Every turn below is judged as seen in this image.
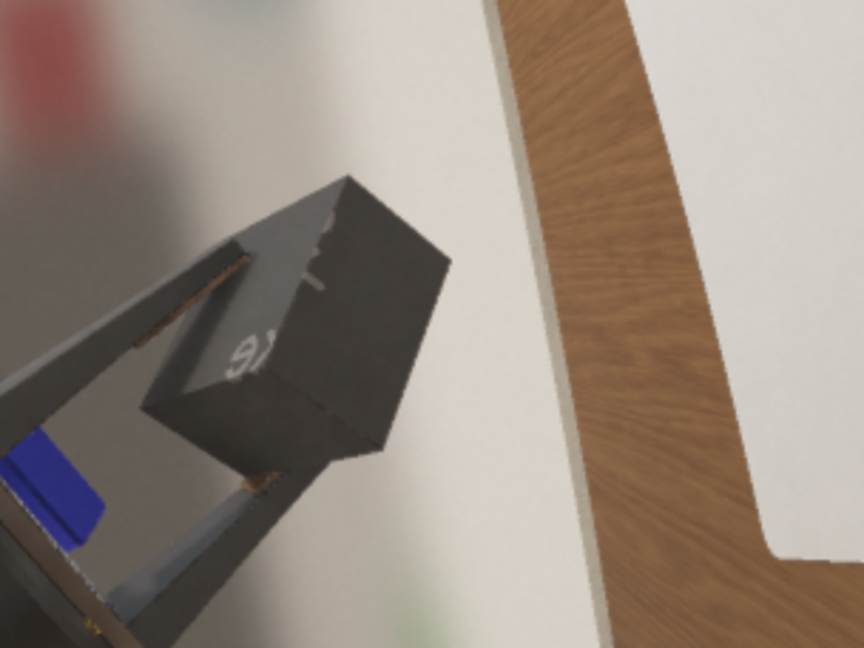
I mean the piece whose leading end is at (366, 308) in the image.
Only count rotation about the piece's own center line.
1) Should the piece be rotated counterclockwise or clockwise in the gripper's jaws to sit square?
Clockwise
